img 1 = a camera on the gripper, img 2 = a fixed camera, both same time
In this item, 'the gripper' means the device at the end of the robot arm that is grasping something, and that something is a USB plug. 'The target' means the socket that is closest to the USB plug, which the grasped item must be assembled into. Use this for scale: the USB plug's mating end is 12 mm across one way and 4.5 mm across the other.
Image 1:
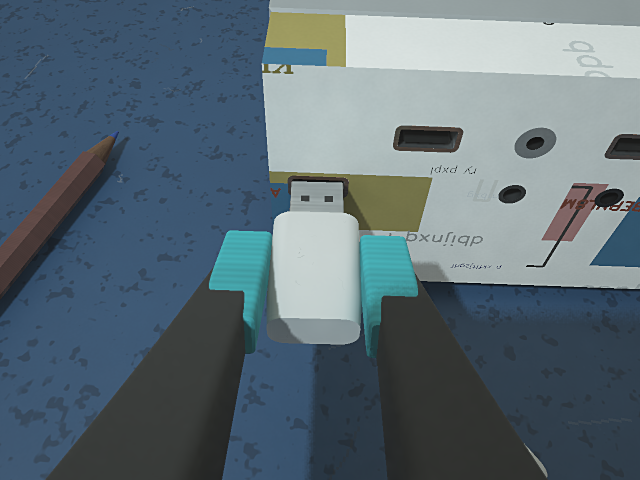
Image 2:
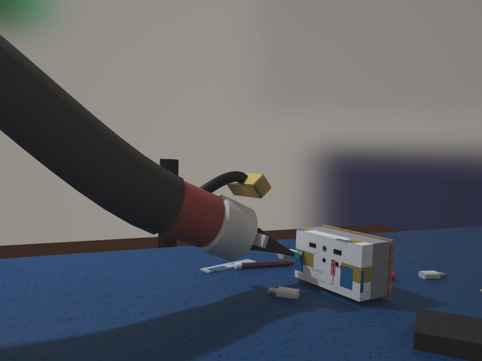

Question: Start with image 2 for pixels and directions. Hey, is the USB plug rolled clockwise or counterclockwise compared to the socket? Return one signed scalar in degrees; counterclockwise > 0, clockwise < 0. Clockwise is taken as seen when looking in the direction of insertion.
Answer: 0
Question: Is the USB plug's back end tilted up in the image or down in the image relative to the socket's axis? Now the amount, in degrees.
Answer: Up, 1°
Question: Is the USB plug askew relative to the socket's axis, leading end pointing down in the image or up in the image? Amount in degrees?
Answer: Down, 1°
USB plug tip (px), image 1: (317, 188)
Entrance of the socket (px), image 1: (318, 187)
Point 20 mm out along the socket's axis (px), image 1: (315, 253)
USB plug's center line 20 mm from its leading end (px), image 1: (315, 254)
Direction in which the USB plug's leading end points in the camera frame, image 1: [0.02, -0.77, 0.64]
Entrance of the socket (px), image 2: (300, 253)
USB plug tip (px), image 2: (300, 252)
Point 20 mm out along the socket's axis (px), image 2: (290, 254)
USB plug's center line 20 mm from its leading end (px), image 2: (289, 253)
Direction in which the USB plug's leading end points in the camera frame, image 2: [0.82, 0.01, 0.57]
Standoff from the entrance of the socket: 1.2 mm
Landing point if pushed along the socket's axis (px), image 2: (300, 252)
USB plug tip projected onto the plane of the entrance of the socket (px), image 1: (317, 184)
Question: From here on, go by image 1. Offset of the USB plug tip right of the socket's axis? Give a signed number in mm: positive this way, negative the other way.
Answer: -0.2
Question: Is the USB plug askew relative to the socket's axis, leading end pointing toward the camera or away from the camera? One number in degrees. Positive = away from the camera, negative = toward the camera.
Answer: 1
